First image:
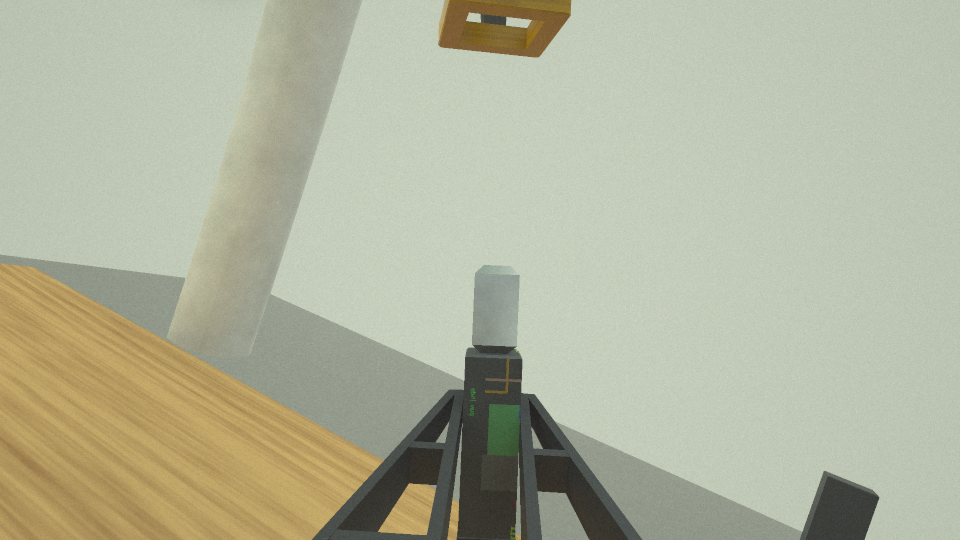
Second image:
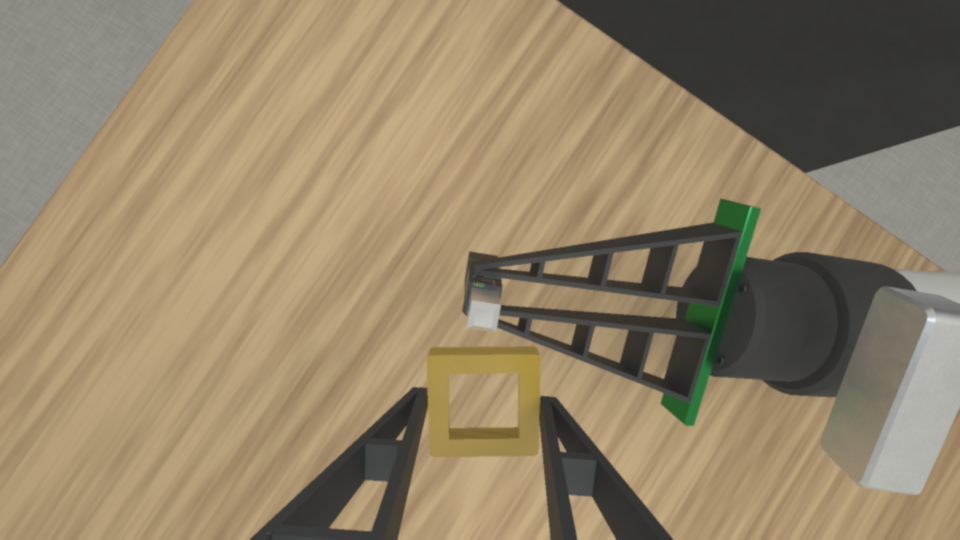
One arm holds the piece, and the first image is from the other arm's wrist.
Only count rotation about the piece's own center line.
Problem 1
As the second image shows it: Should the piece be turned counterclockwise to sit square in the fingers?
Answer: No
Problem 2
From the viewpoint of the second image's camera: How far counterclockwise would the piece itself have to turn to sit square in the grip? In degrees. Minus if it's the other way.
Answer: -4
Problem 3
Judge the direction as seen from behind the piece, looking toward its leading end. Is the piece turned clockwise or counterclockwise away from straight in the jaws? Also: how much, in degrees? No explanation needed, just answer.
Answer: Counterclockwise, 4°
